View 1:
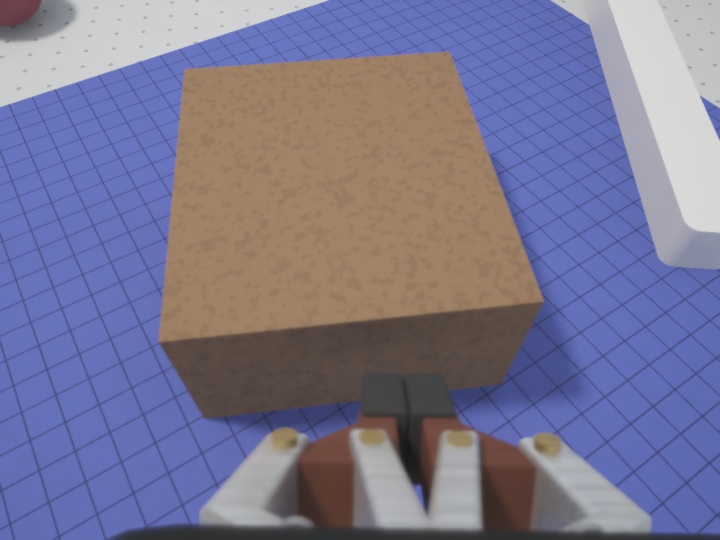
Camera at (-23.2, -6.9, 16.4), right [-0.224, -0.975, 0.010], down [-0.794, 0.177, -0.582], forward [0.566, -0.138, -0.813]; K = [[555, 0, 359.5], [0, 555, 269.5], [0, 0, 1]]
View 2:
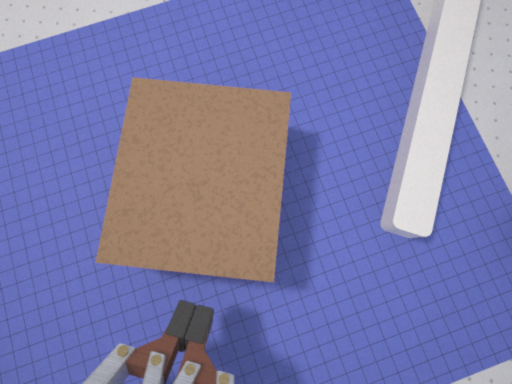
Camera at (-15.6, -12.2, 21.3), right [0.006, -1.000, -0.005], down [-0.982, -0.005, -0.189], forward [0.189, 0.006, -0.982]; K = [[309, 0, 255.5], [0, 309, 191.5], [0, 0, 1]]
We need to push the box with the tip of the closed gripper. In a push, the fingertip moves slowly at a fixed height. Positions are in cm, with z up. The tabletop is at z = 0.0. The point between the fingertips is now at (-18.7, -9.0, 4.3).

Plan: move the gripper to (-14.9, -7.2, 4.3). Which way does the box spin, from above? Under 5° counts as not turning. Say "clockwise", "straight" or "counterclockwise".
clockwise
